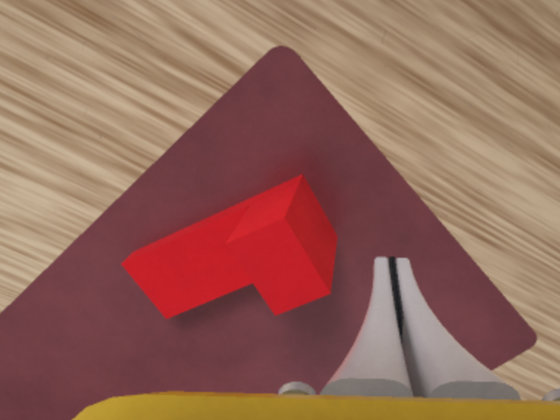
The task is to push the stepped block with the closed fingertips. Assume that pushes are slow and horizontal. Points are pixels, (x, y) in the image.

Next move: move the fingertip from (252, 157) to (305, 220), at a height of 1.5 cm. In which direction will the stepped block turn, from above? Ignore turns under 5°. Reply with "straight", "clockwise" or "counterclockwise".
clockwise
